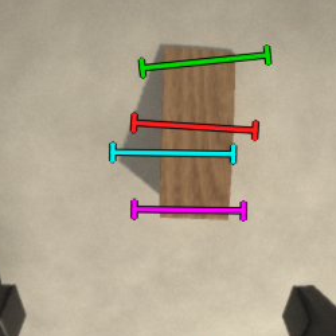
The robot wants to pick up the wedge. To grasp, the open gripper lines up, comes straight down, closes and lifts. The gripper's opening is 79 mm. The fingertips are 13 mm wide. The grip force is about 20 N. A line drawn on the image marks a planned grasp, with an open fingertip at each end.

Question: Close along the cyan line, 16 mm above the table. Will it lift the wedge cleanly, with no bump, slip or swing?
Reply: Yes
